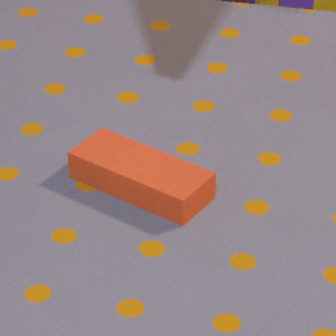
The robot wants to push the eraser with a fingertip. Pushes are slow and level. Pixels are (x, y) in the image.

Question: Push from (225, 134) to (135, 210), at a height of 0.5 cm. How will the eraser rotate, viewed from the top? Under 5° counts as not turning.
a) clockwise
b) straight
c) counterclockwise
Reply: a
